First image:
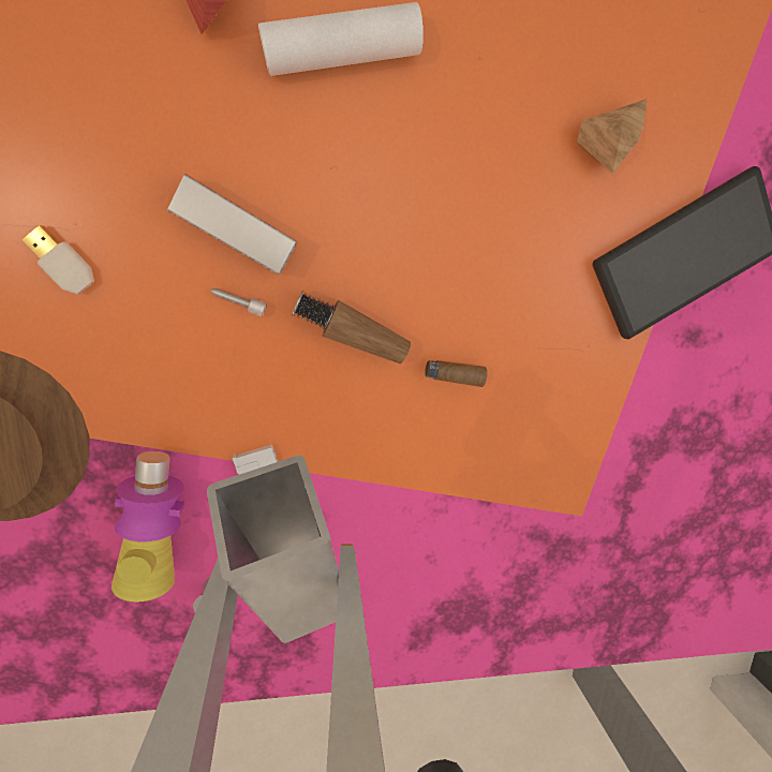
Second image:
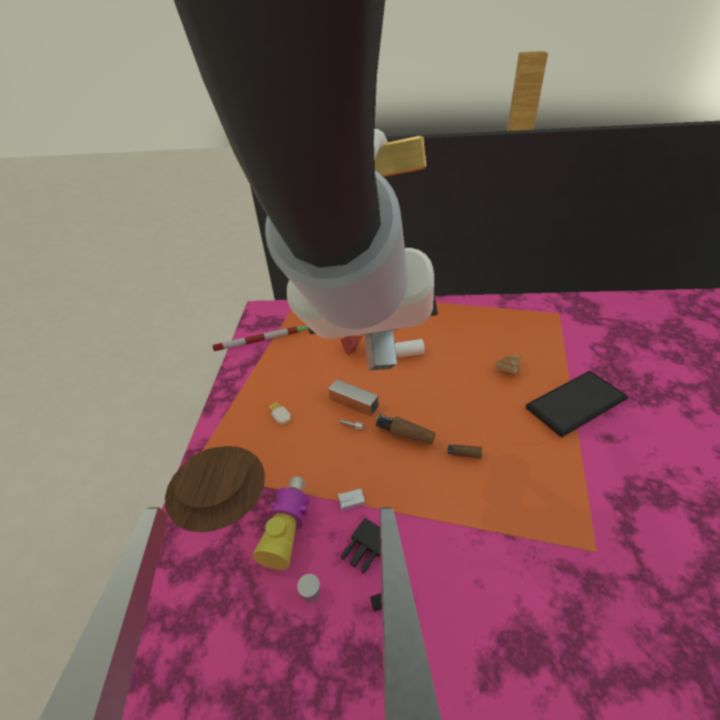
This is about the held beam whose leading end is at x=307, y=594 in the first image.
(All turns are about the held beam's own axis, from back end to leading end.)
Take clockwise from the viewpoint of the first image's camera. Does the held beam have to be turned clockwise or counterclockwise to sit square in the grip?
clockwise
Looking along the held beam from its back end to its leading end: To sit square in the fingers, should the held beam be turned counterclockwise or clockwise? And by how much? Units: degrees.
clockwise, 22°
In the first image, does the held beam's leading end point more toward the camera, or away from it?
away
